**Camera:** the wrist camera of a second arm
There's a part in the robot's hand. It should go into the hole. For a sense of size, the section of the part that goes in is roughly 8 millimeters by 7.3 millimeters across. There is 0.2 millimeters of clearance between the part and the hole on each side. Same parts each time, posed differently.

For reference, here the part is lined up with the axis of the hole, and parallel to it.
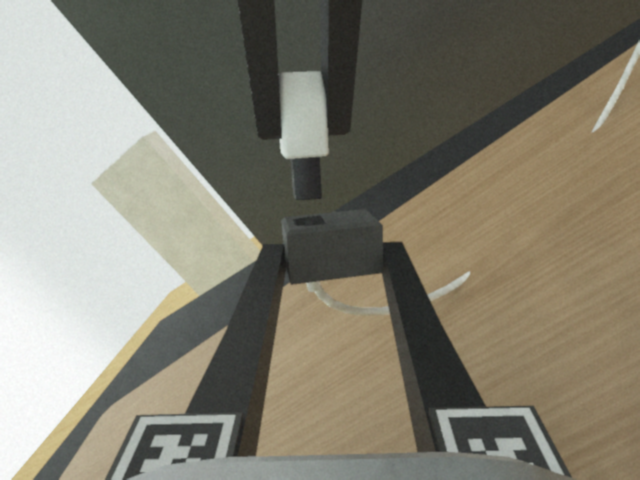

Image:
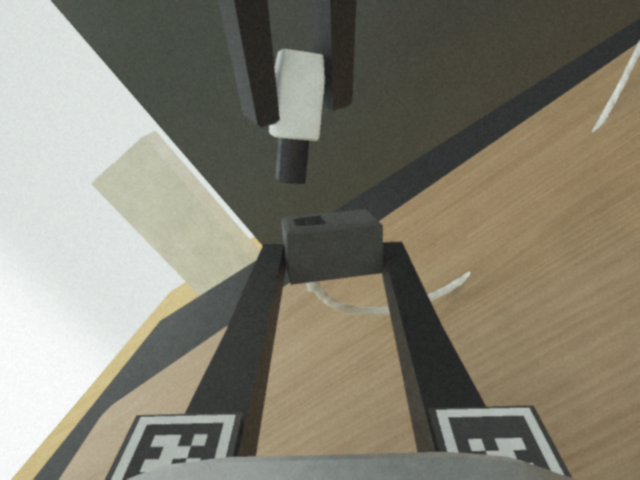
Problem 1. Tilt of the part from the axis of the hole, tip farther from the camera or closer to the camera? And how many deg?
1° closer
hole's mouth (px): [308, 221]

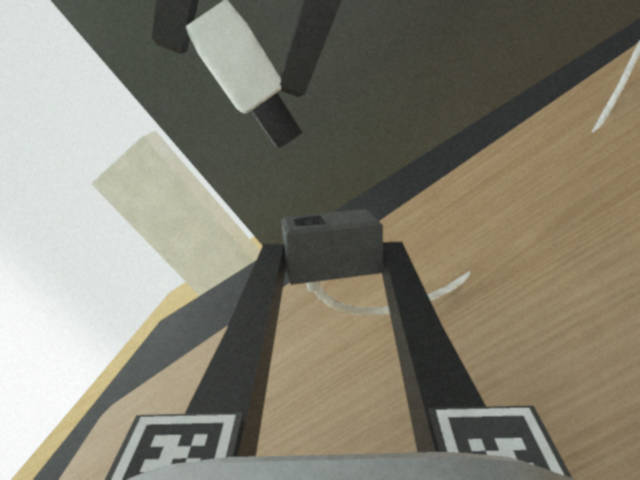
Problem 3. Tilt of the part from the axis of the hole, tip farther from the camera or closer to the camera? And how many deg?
13° farther
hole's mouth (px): [308, 221]

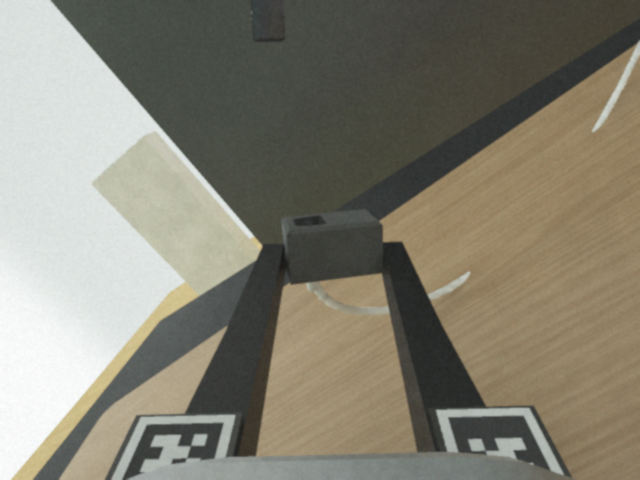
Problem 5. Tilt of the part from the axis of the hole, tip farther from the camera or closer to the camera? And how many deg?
2° farther
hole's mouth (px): [308, 221]

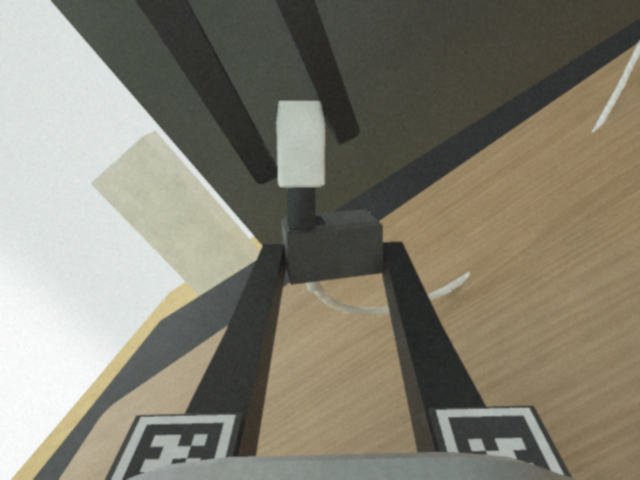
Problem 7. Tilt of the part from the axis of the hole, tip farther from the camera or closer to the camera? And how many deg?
1° closer
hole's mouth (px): [308, 221]
